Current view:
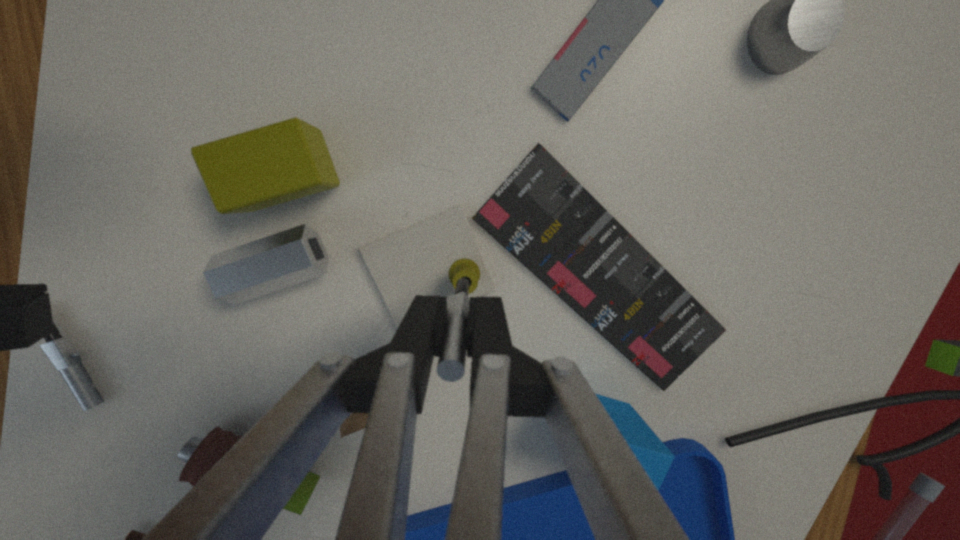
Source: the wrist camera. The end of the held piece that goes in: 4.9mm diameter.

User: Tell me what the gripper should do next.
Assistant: Swing the held piece's rear end 5° to the right and 14° toward the top of the picture, pivoting on its tip. Shift the held piece 1.3 mm to the right and 2.6 mm toward the bottom of the picture. Then push it straight in.

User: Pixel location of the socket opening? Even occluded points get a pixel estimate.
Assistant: x=465, y=282

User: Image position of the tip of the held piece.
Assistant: x=463, y=283

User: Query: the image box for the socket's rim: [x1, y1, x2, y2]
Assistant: [459, 276, 471, 288]

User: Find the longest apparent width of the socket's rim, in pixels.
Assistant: 13

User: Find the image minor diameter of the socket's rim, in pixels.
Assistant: 12

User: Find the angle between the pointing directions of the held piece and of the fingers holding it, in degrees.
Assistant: 0

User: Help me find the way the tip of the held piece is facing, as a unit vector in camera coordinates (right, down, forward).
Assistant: [0.02, -0.42, 0.91]

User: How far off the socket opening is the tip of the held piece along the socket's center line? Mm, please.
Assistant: Can't tell exactly when looking along the axis: roughly 1 to 17 mm. A side view would settle it.

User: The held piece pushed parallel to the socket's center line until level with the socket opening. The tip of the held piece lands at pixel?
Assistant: x=462, y=276
